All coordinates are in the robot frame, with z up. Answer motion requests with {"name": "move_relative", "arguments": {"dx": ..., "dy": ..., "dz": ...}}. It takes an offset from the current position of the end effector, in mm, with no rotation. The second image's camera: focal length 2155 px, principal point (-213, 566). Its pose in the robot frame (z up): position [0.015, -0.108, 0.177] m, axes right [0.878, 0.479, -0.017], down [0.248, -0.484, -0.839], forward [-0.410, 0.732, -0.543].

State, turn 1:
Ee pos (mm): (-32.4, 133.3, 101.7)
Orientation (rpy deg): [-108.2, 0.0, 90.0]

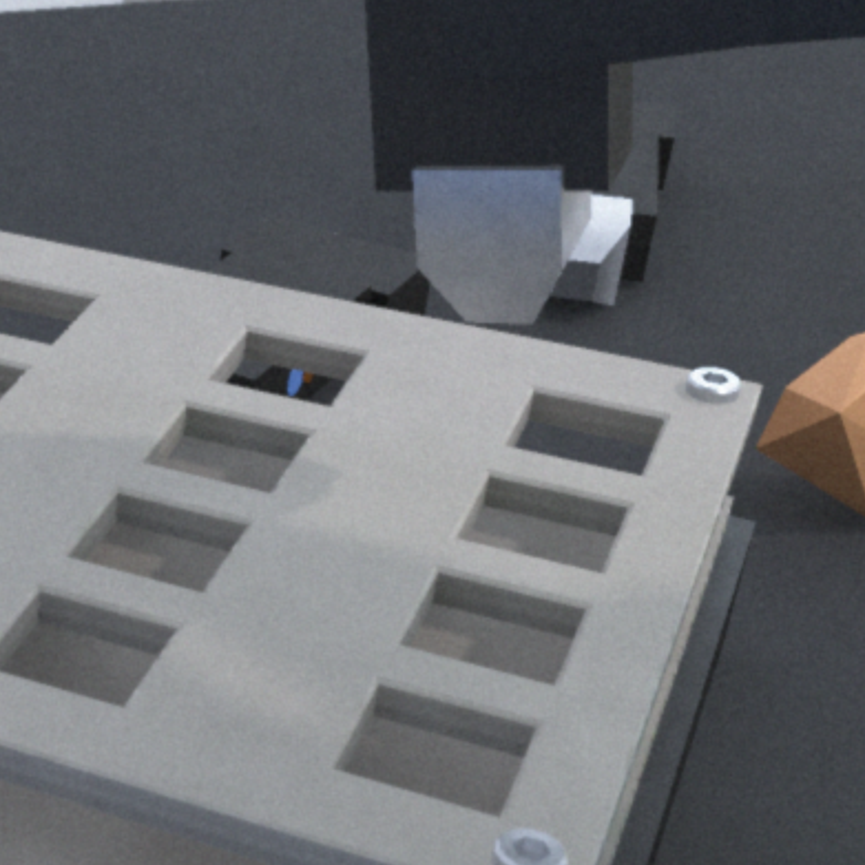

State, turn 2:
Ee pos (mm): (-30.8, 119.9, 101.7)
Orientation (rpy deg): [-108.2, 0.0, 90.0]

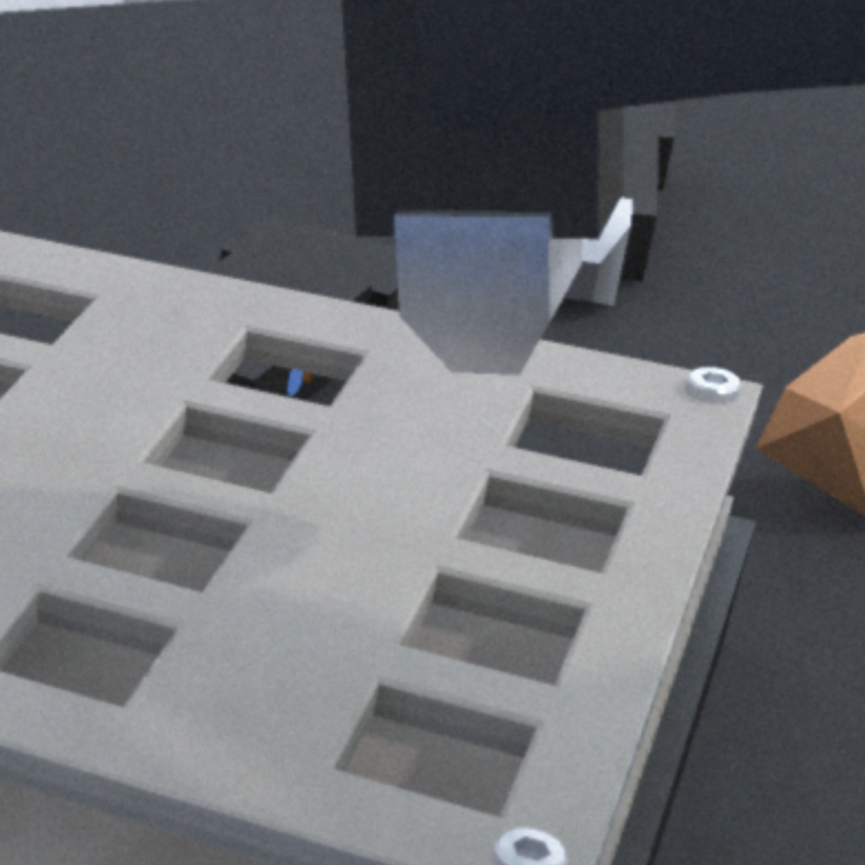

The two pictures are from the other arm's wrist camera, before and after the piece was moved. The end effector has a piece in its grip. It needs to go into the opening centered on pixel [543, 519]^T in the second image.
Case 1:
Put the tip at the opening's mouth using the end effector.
{"name": "move_relative", "arguments": {"dx": 8.4, "dy": 3.1, "dz": -20.6}}
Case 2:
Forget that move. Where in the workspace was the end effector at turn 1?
(-32.4, 133.3, 101.7)
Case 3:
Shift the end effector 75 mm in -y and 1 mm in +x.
{"name": "move_relative", "arguments": {"dx": 1.0, "dy": -75.0, "dz": 0.0}}
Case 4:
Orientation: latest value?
[-108.2, 0.0, 90.0]
